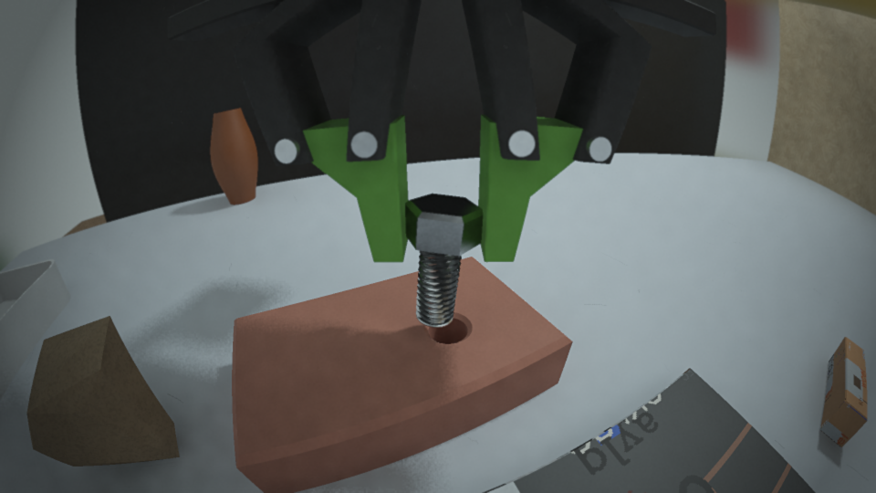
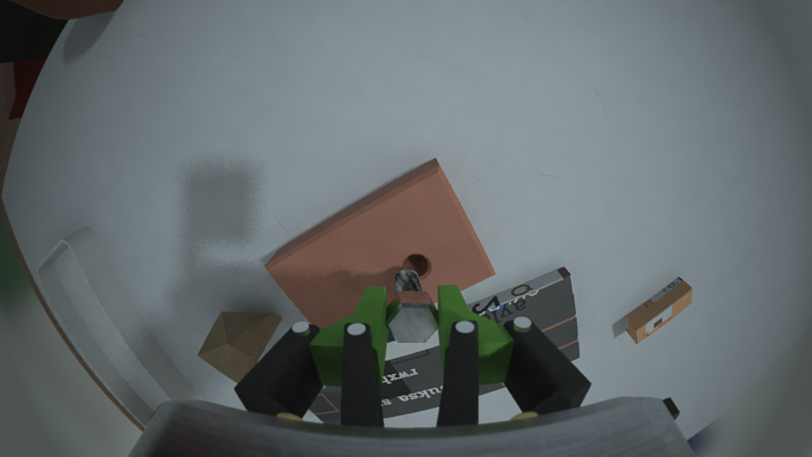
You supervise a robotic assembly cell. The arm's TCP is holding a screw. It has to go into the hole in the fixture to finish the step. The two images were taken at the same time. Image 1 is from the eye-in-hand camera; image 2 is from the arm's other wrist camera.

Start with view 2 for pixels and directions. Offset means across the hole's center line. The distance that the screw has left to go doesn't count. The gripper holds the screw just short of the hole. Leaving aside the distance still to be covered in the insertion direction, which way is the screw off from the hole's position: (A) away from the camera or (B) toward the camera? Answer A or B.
A
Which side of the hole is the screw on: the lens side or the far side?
the far side
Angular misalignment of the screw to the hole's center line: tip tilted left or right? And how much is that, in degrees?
left, 5°
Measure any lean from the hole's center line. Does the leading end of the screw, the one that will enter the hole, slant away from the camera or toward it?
away
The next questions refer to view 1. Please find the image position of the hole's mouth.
(448, 327)
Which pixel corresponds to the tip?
(434, 316)
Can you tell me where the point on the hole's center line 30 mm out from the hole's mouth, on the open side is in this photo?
(448, 226)
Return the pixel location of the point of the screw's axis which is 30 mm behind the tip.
(445, 205)
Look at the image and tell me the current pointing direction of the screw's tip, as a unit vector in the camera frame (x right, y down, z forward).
[-0.08, 0.90, 0.44]
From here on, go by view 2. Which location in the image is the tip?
(406, 279)
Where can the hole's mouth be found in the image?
(415, 267)
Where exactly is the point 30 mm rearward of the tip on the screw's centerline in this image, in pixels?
(413, 325)
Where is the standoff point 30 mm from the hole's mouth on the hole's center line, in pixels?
(415, 312)
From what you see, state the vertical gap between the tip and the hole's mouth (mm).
5.7 mm
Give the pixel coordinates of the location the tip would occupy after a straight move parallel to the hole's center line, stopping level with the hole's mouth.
(406, 272)
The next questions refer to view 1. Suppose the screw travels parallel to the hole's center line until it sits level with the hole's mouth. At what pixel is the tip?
(434, 332)
